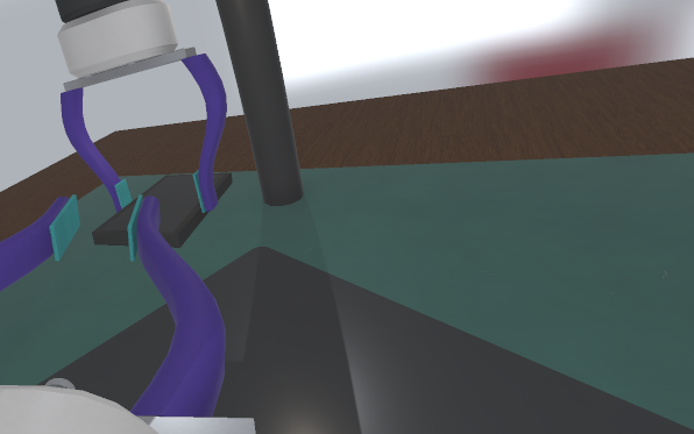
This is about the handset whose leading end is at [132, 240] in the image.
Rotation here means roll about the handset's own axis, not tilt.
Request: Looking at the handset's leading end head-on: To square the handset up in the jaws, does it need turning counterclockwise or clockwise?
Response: Counterclockwise
